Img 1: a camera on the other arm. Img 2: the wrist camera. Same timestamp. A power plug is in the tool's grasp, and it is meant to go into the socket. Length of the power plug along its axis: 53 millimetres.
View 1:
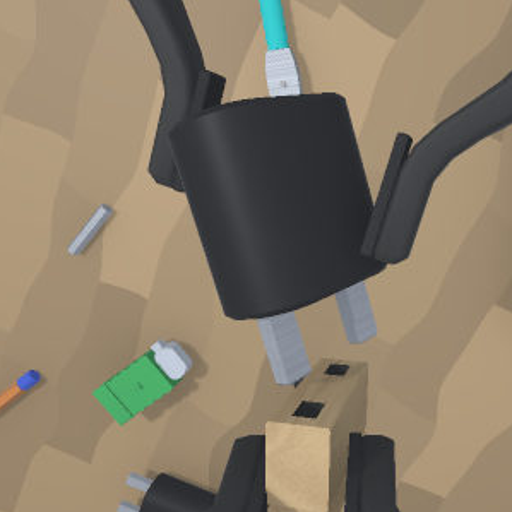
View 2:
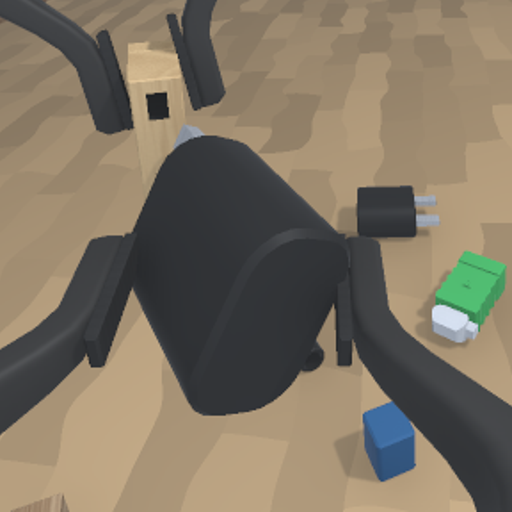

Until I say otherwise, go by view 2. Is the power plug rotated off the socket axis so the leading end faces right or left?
Left
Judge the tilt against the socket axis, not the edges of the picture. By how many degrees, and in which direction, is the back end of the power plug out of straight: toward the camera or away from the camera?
2°, toward the camera
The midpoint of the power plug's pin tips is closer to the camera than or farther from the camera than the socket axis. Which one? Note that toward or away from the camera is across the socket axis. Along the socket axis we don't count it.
Farther
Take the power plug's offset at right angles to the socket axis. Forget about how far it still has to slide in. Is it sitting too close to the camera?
No
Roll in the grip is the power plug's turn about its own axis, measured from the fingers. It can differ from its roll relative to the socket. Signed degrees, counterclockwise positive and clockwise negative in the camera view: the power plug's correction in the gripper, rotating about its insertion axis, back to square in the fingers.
29°
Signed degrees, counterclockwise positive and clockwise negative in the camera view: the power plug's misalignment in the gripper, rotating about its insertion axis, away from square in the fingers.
-29°
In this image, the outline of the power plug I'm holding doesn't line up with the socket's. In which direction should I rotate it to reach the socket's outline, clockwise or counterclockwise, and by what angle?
Counterclockwise, 30°.
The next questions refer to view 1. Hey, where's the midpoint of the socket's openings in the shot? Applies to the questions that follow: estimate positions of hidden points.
[324, 387]
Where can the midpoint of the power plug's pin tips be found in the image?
[331, 358]
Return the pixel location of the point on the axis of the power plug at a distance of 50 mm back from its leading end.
[264, 128]
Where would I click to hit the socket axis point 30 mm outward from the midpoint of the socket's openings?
[327, 244]
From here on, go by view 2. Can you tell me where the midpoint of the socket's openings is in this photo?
[162, 146]
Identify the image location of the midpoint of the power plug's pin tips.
[166, 177]
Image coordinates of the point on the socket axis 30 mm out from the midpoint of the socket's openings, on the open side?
[169, 226]
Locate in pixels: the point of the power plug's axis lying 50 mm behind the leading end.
[266, 315]
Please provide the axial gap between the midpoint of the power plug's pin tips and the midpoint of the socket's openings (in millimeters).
4.4 mm
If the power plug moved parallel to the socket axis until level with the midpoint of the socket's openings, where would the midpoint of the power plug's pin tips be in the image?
[165, 167]
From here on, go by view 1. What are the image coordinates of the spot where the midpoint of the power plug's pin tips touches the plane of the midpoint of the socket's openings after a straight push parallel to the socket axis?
[331, 377]
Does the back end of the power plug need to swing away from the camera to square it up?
No
